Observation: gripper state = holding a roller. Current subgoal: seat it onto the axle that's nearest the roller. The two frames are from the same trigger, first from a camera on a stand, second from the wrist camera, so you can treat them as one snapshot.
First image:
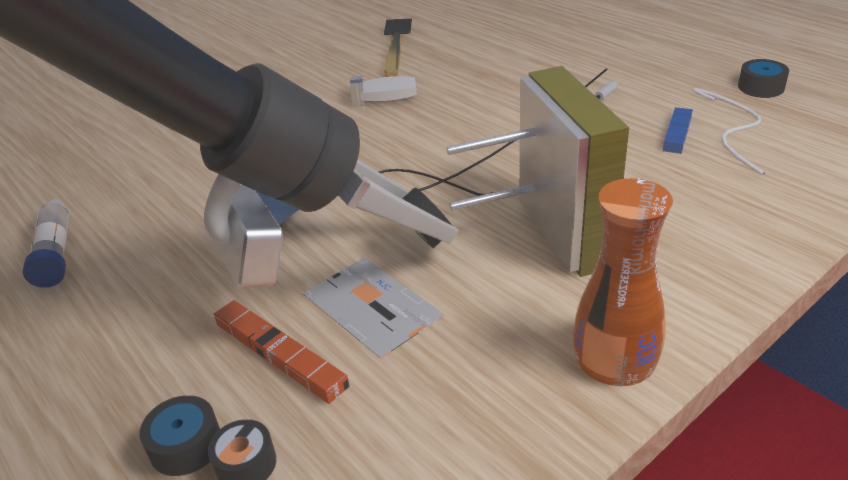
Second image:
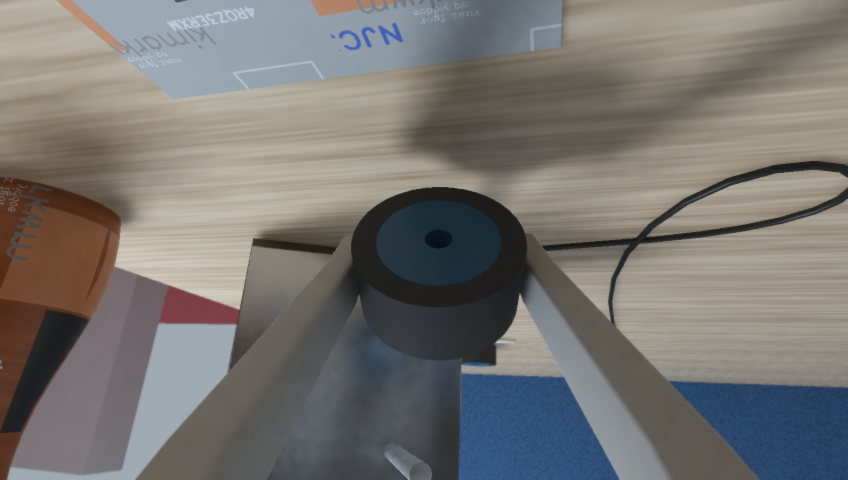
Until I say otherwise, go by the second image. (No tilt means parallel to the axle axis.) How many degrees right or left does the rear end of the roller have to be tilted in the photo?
11° right.
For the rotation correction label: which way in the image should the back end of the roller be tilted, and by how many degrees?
Right, 11°
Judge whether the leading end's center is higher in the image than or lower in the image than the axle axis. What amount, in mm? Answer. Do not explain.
Lower, 2.0 mm
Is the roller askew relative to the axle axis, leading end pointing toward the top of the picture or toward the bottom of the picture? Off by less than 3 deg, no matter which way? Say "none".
Down
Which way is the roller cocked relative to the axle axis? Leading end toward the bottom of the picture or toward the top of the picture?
Down
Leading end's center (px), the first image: (434, 208)
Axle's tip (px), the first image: (450, 206)
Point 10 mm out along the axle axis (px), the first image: (437, 210)
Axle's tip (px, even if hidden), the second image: (429, 296)
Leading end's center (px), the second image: (439, 294)
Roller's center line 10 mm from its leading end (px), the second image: (438, 268)
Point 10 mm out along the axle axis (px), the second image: (436, 288)
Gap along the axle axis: 11.8 mm
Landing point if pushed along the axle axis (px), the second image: (430, 303)
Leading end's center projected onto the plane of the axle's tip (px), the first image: (450, 204)
